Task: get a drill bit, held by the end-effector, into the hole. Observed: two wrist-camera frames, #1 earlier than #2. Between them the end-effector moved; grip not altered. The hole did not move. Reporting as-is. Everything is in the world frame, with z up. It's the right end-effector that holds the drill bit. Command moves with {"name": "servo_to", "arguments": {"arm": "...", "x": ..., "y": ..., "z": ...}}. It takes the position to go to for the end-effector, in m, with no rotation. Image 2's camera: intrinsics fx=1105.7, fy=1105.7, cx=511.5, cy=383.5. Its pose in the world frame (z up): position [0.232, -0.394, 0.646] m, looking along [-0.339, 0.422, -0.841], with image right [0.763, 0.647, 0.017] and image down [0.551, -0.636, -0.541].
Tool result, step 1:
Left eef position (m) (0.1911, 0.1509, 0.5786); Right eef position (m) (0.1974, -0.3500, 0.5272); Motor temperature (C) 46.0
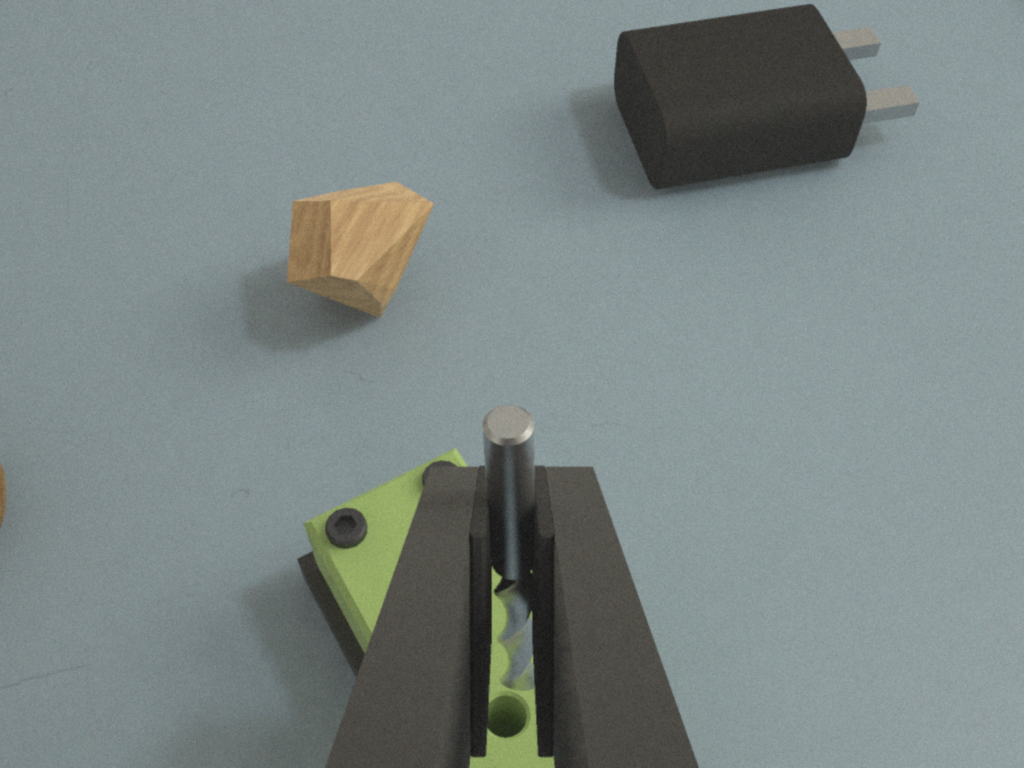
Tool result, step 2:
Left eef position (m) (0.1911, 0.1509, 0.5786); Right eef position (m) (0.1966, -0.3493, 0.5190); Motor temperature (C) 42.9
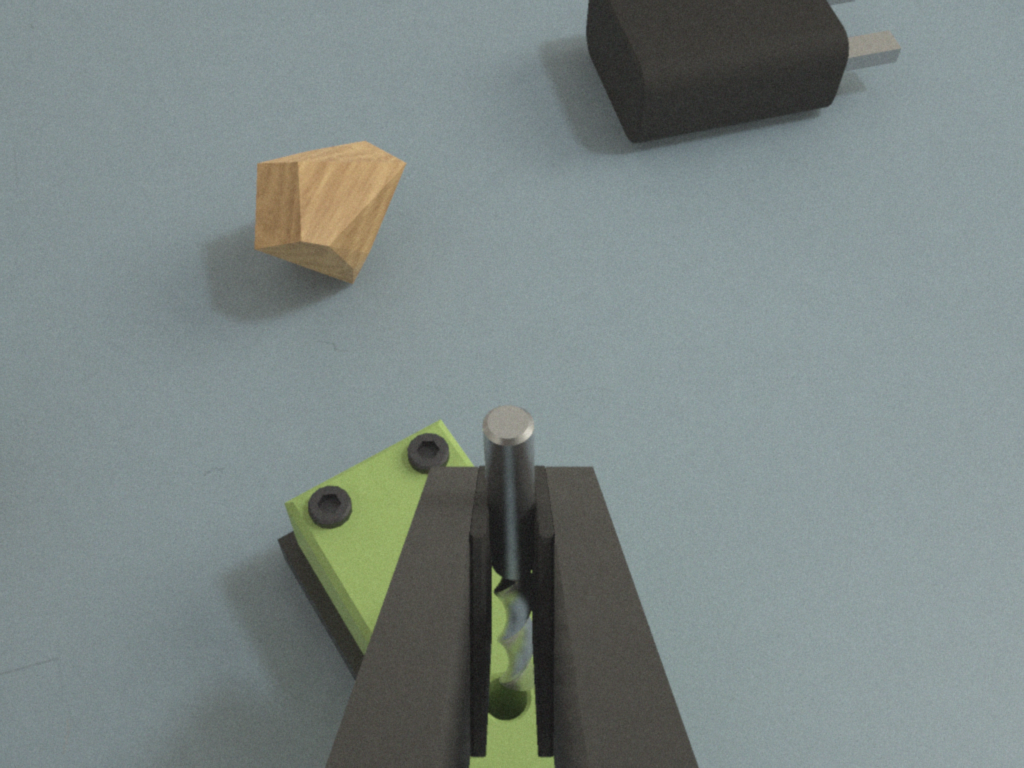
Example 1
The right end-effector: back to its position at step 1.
{"name": "servo_to", "arguments": {"arm": "right", "x": 0.1974, "y": -0.3500, "z": 0.5272}}
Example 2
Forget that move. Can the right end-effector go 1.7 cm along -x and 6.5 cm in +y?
{"name": "servo_to", "arguments": {"arm": "right", "x": 0.1796, "y": -0.2843, "z": 0.5190}}
